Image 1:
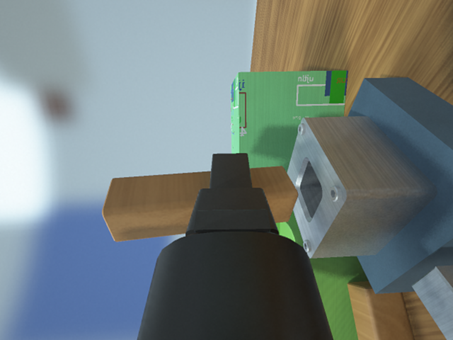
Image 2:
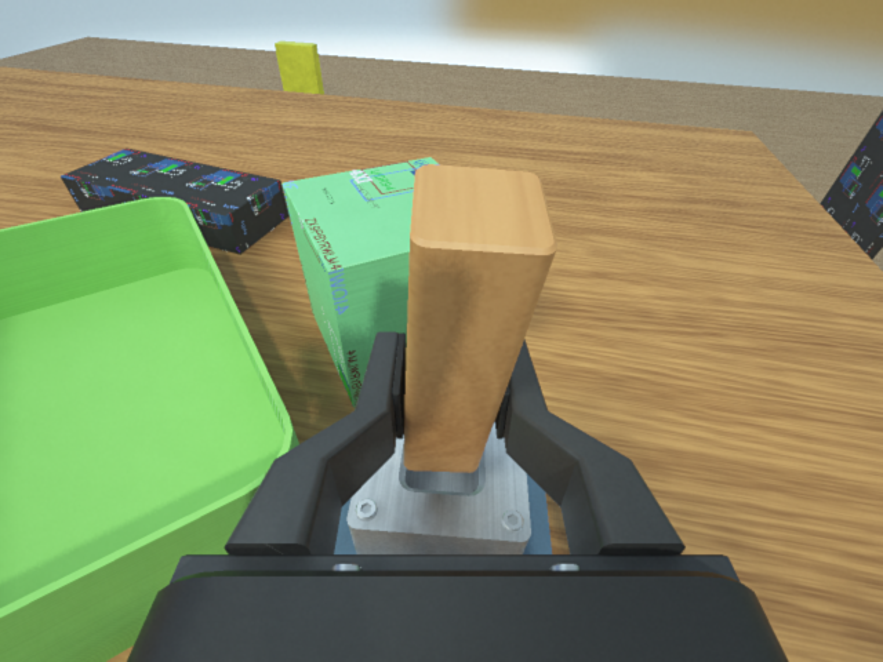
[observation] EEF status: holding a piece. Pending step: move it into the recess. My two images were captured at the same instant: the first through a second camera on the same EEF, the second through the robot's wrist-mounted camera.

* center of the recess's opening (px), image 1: (307, 189)
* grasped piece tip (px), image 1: (285, 193)
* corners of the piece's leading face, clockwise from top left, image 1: (282, 165), (299, 193), (288, 221), (275, 193)
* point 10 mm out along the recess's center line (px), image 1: (288, 190)
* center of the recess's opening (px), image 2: (443, 454)
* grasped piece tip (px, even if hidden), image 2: (441, 437)
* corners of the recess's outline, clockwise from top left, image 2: (412, 421), (479, 426), (479, 490), (403, 485)
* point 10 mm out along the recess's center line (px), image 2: (444, 437)
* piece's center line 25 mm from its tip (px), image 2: (448, 396)
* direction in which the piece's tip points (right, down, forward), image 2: [-0.08, 0.63, 0.77]
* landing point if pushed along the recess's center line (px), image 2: (440, 457)
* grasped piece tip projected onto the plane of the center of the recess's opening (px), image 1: (307, 192)

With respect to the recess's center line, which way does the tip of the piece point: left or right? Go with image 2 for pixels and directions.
left

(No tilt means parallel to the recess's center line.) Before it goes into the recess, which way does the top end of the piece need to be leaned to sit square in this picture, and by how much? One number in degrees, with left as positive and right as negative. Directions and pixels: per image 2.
3°

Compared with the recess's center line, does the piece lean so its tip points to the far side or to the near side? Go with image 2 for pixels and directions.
far side

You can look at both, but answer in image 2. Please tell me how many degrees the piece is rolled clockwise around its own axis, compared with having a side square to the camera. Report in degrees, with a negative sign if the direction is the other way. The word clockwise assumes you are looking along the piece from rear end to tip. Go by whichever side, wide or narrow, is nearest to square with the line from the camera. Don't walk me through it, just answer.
-9

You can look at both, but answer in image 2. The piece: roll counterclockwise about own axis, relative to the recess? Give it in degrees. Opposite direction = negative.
4

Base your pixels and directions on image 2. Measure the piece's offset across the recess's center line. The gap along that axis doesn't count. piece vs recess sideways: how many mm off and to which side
1.1 mm, left

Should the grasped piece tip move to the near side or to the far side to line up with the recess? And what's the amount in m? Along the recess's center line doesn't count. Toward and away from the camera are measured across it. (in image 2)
0.0012 m to the far side

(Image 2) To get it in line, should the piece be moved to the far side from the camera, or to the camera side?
To the far side from the camera, 1.2 mm.

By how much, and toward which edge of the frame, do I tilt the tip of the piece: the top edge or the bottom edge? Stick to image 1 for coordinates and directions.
3° toward the bottom edge

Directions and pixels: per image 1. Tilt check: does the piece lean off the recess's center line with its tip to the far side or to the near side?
far side
